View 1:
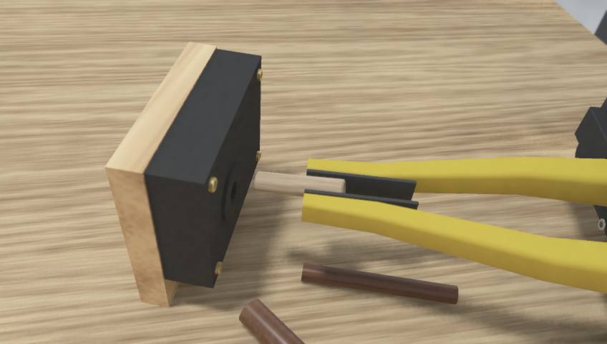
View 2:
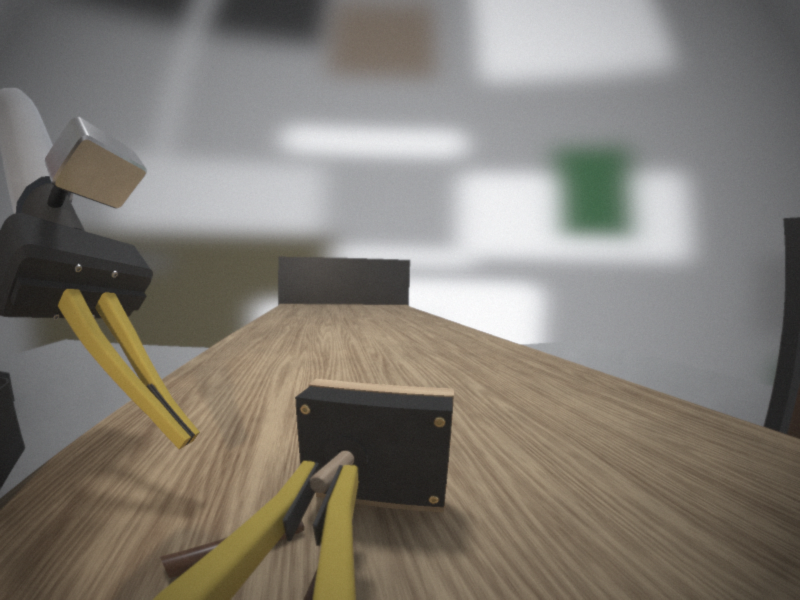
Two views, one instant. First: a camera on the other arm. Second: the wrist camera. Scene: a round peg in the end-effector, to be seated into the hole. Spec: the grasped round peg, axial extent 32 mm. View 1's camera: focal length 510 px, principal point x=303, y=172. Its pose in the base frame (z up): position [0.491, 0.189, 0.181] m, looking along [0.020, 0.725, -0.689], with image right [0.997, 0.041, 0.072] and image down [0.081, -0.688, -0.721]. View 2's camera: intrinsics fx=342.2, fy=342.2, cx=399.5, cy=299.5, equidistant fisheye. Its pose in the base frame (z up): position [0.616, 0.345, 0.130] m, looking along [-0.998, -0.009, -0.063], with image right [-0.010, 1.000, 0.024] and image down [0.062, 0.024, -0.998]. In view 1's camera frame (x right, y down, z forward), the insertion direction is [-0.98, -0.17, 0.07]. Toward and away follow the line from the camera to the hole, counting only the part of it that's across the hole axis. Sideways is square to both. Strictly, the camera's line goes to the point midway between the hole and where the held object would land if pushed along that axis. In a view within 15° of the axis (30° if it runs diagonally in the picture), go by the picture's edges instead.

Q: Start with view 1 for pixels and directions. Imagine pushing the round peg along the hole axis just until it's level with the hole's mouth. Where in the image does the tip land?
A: x=235, y=177
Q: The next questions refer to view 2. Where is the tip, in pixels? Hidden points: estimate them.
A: x=346, y=458
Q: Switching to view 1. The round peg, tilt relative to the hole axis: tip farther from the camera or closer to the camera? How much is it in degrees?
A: Farther, 9 deg
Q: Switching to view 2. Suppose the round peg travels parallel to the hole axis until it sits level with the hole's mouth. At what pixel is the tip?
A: x=351, y=450
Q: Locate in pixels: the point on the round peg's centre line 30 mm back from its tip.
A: x=320, y=483
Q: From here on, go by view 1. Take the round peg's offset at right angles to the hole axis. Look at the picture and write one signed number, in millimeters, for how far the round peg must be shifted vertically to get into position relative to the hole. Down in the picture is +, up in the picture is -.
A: +5.3 mm
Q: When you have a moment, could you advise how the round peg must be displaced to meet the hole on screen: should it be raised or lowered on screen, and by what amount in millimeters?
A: Lowered, 5.3 mm
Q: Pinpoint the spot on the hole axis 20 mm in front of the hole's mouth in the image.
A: x=287, y=201
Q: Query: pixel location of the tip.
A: x=256, y=181
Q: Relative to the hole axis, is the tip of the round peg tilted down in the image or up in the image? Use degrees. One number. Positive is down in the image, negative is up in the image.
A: +4
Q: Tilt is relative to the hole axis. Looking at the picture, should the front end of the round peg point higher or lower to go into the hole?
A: higher
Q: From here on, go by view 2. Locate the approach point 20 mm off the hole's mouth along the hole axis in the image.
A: x=331, y=477
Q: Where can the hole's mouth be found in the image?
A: x=344, y=456
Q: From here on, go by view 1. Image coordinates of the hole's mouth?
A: x=233, y=192
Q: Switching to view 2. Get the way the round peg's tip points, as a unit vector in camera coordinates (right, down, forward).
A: [0.19, 0.10, 0.98]
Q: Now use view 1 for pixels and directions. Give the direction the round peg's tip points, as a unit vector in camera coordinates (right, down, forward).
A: [-0.97, -0.09, 0.23]
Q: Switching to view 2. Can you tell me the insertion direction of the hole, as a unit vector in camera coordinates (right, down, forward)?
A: [0.14, -0.06, 0.99]
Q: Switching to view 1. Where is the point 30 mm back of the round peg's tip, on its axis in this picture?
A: x=337, y=189
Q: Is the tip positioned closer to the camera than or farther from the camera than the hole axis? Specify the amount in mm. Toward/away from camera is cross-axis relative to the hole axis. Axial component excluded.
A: Closer, 0.6 mm
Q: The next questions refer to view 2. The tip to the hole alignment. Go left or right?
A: Left
